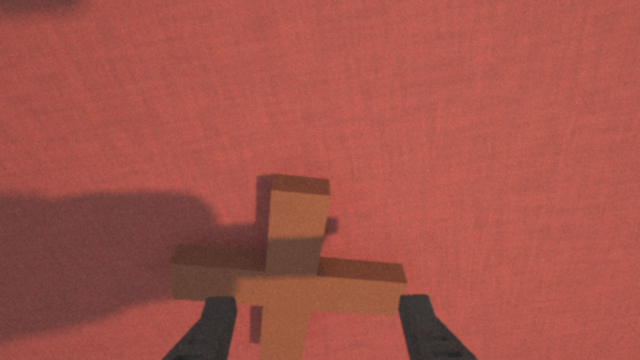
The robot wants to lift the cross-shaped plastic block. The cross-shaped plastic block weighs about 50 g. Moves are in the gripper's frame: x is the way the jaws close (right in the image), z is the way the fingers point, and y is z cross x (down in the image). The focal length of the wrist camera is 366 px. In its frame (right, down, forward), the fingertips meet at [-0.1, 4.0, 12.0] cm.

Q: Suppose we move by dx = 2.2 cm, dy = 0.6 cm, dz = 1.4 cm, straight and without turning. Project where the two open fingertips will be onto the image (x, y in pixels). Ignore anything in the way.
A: [305, 285] and [449, 283]

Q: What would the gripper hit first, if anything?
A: Nothing

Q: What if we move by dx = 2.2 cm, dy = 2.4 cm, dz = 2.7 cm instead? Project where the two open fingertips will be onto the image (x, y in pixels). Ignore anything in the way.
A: [308, 291] and [432, 289]

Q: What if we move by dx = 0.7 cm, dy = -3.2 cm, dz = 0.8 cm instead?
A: [252, 209] and [427, 207]

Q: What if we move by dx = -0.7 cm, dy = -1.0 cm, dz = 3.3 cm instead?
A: [231, 219] and [367, 217]

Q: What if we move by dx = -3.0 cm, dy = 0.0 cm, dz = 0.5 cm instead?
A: [151, 293] and [308, 291]

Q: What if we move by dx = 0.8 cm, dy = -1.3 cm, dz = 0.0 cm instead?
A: [258, 274] and [429, 272]

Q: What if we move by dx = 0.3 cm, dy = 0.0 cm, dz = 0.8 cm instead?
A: [250, 284] and [402, 282]

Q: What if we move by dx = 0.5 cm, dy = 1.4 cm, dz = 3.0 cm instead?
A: [266, 267] and [393, 266]

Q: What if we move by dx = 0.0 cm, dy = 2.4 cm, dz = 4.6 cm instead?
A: [261, 260] and [373, 259]
